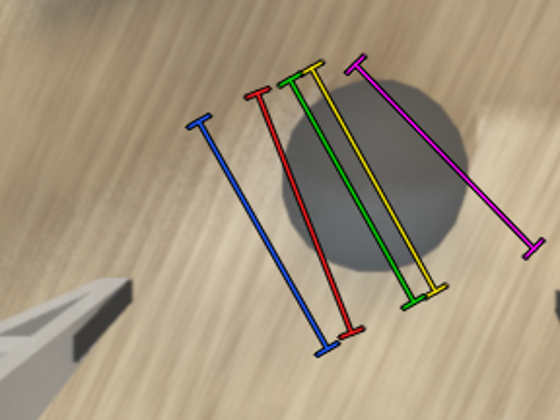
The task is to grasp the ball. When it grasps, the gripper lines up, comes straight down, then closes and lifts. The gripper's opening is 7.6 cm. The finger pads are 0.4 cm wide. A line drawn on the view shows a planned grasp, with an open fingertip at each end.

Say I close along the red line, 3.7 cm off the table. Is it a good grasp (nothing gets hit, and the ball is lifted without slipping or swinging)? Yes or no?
No
